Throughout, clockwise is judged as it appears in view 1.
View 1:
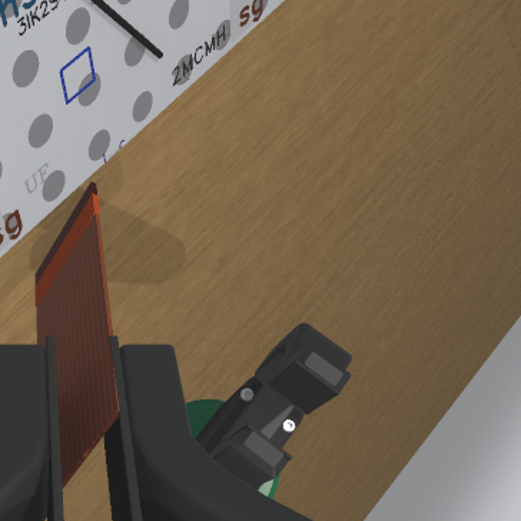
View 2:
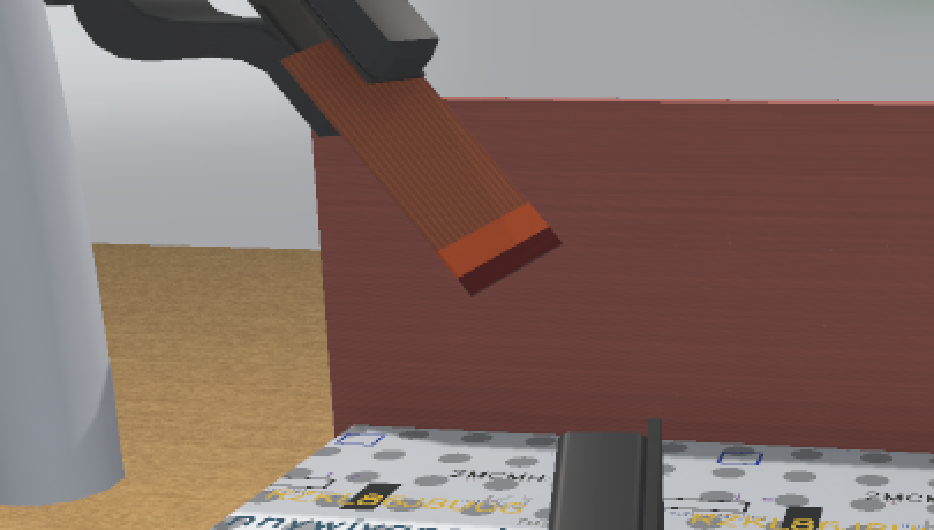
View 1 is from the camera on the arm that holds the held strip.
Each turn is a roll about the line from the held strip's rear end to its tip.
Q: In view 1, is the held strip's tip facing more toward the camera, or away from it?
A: Away

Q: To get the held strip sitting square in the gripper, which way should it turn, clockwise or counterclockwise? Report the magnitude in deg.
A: Counterclockwise, 26°
